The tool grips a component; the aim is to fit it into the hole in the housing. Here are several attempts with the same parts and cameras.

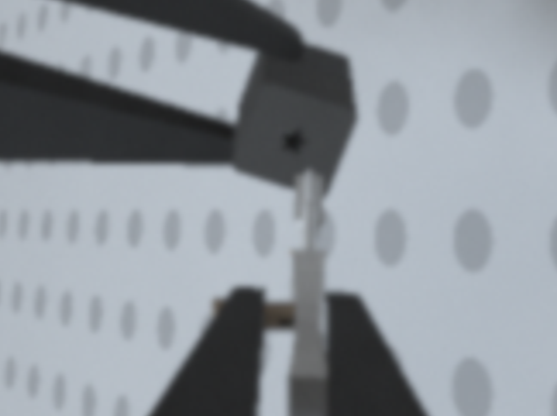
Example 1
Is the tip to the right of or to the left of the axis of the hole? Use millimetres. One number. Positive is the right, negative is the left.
+2.1
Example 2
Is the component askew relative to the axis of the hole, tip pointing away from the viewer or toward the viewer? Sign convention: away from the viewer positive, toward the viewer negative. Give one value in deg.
+1

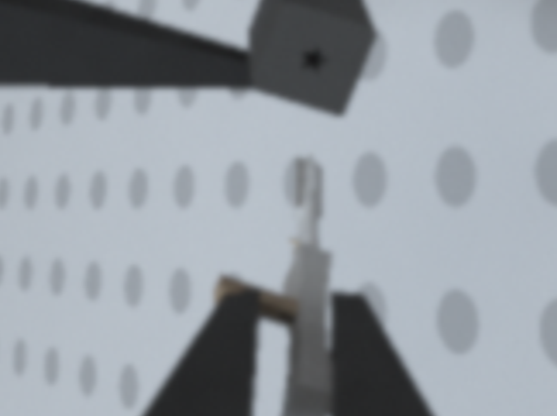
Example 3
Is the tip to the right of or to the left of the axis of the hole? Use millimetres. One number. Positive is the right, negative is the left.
-4.4
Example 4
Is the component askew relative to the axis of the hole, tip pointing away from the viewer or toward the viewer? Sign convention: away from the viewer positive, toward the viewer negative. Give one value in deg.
-2

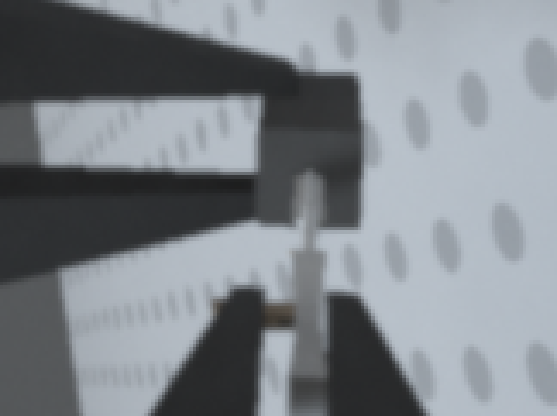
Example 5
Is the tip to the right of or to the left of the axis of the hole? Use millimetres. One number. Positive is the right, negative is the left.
0.0
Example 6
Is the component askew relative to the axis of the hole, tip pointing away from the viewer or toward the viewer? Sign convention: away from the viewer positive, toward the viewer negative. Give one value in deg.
0

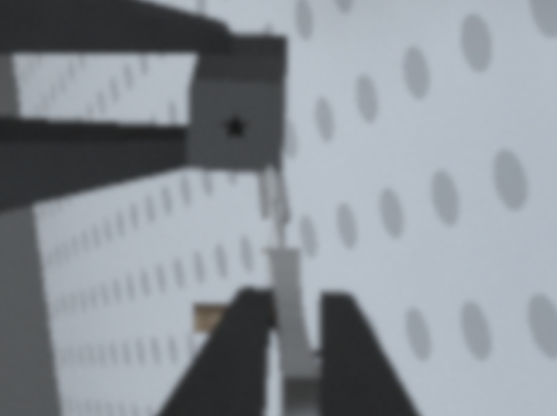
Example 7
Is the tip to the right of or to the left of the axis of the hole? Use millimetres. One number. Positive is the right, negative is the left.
+6.3

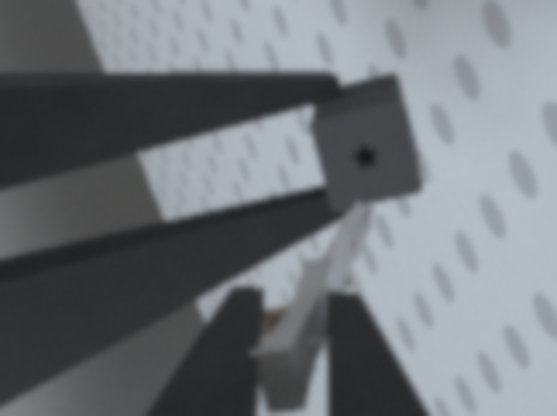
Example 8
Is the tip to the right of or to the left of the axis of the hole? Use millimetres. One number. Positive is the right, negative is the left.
-0.4
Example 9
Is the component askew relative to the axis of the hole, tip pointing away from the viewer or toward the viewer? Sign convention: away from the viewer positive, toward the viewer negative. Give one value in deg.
-2

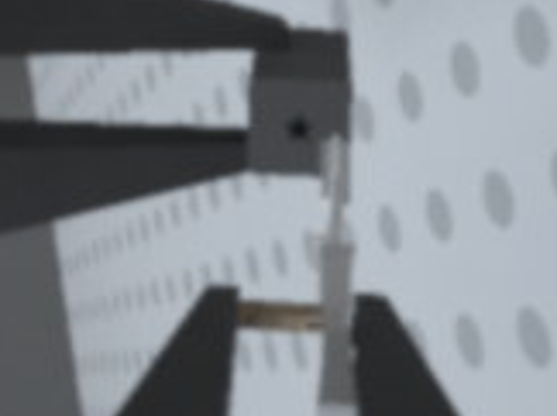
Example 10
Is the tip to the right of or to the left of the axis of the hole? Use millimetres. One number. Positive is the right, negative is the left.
+5.5
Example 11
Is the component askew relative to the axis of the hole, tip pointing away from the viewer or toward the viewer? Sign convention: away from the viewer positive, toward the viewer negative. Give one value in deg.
-10

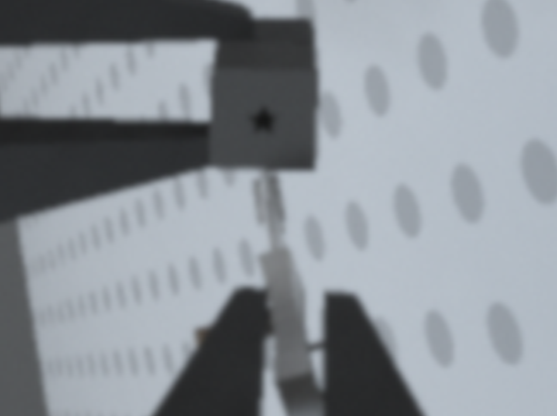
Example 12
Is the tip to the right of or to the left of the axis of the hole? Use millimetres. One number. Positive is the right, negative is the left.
+0.5
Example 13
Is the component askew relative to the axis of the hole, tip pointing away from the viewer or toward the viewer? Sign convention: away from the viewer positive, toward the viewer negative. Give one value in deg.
0

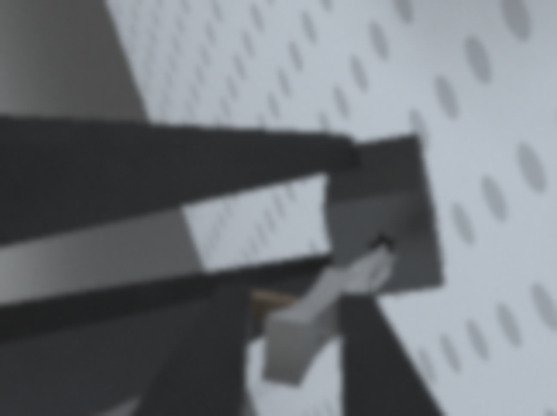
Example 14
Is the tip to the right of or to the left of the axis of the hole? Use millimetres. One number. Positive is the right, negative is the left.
0.0
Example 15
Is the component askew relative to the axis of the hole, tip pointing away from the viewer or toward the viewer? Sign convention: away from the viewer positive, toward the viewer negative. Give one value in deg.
+16
